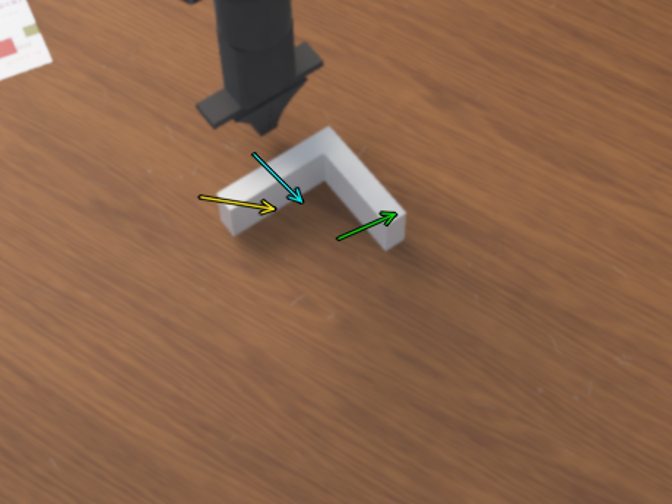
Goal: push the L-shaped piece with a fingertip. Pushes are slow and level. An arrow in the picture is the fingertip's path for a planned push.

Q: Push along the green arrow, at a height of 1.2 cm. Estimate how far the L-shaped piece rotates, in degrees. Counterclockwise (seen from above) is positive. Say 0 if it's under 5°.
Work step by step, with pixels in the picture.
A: The push goes from [338, 238] to [394, 214].
In the picture, it goes mostly right.
The center of mass is at [317, 187].
The push's line passes below the center of mass.
Pushing right, below the center of mass, turns it counterclockwise.
Answer: 26
